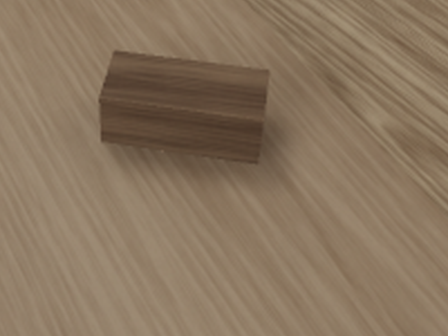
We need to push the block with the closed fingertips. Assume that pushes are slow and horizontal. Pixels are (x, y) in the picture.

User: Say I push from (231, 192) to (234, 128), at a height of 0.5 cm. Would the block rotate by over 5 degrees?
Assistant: Yes

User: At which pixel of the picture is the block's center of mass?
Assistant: (184, 106)

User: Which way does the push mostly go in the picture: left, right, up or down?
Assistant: up
